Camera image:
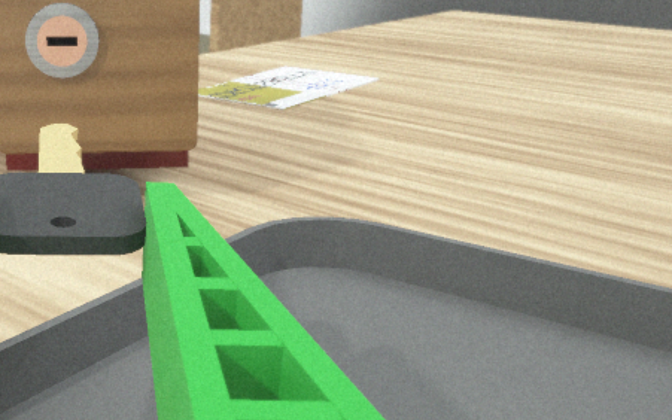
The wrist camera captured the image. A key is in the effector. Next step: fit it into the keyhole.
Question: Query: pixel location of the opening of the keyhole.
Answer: [62, 41]
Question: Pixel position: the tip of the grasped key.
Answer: [60, 128]
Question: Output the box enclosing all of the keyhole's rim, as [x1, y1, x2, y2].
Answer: [46, 36, 77, 46]
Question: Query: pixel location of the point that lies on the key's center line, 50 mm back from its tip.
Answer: [63, 235]
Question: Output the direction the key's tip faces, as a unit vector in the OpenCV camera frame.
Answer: [-0.05, -0.44, 0.90]
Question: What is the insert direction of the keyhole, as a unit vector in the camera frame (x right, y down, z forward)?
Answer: [-0.01, -0.36, 0.93]
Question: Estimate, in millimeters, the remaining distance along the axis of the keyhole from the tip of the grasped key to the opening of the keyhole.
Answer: Can't tell exactly when looking along the axis: probably 81 to 110 mm. A look from the side would settle it.
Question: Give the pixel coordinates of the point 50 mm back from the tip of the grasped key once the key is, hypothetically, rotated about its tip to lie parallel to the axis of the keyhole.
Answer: [50, 208]
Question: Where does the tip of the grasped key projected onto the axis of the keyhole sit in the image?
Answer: [49, 110]
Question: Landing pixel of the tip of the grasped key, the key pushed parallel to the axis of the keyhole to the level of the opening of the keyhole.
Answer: [70, 54]
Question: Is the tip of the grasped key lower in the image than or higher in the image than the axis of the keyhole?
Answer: Lower
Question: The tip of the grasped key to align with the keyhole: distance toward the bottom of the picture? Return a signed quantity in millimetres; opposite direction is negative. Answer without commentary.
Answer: -3.7
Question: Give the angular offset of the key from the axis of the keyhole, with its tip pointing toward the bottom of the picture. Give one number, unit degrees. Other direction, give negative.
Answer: -5
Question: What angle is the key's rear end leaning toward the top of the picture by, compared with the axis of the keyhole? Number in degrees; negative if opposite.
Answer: -5
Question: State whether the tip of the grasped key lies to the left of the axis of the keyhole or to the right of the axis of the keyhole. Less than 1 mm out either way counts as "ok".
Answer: Right
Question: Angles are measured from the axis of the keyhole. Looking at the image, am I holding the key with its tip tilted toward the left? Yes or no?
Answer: Yes
